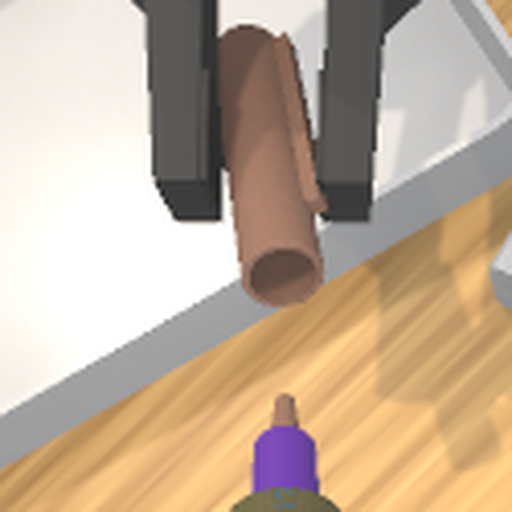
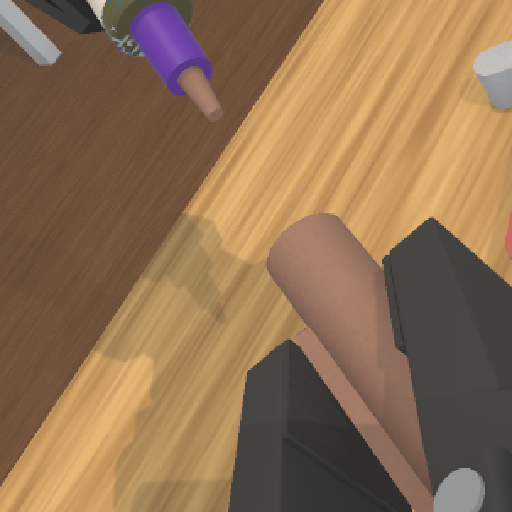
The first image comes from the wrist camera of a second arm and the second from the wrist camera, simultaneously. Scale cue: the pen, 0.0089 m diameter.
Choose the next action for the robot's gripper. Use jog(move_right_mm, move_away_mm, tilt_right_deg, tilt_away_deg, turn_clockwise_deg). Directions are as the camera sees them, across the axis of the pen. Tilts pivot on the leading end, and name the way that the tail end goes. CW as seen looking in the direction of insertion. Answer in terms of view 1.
jog(0.2, 0.2, 6, 6, 0)
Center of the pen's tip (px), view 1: (284,401)
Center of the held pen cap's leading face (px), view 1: (283,276)
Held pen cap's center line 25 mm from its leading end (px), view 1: (265,171)
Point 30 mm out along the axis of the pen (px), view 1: (284,267)
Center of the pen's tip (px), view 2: (215,115)
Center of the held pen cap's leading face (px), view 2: (304,245)
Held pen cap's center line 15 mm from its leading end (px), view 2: (363,322)
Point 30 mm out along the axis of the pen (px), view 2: (313,261)
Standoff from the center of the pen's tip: 27 mm
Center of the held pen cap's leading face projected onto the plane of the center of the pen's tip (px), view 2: (215,114)
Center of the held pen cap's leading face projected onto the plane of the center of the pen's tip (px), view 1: (283,400)
